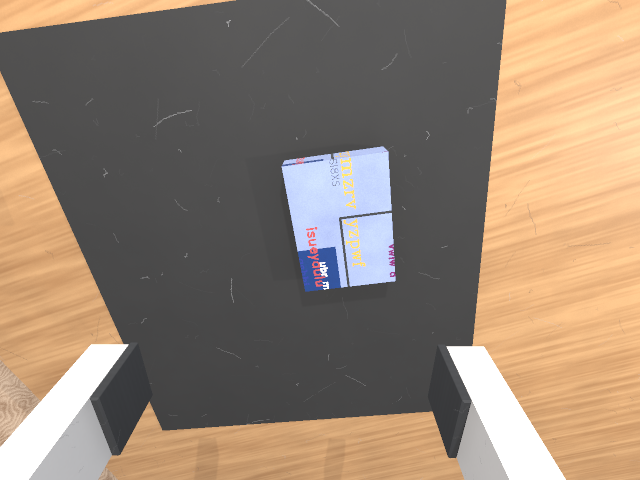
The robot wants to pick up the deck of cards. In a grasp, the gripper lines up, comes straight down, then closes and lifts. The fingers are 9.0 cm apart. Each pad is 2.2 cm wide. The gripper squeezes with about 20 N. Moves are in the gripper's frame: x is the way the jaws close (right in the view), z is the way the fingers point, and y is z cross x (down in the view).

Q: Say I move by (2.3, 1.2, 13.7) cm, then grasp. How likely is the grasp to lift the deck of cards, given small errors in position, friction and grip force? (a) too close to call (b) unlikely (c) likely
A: a

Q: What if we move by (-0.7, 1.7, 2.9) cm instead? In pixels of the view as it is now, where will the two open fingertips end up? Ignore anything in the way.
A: (171, 347) and (389, 349)

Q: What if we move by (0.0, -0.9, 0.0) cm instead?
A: (140, 347) and (436, 349)

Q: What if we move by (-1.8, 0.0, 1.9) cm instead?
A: (121, 330) and (367, 331)

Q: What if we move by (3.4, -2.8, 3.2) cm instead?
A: (265, 244) and (511, 245)

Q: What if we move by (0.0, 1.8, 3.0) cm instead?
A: (188, 346) and (404, 348)

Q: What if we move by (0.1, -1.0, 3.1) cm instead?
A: (181, 288) and (415, 289)

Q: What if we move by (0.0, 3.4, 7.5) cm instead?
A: (222, 312) and (383, 313)

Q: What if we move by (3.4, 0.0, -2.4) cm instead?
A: (238, 443) and (598, 446)
